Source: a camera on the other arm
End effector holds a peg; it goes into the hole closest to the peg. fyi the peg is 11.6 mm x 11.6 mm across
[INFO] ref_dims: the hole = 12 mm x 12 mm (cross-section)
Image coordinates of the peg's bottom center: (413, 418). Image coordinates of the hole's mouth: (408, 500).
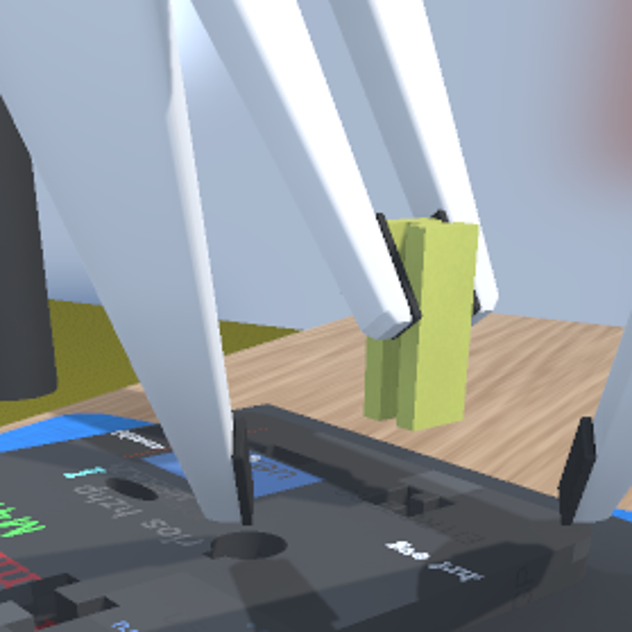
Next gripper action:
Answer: It's lined up and straight, so guide it straight in.
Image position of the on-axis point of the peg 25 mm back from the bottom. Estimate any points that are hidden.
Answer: (423, 252)
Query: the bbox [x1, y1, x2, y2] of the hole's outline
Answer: [359, 486, 456, 515]
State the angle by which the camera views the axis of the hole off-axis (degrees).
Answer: 72 deg
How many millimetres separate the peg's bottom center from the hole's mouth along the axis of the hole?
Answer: 14.0 mm
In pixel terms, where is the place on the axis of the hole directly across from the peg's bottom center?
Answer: (413, 418)
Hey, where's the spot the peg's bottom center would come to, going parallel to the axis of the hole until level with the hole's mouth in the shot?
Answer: (408, 500)
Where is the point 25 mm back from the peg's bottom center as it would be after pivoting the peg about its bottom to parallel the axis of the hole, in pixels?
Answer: (423, 252)
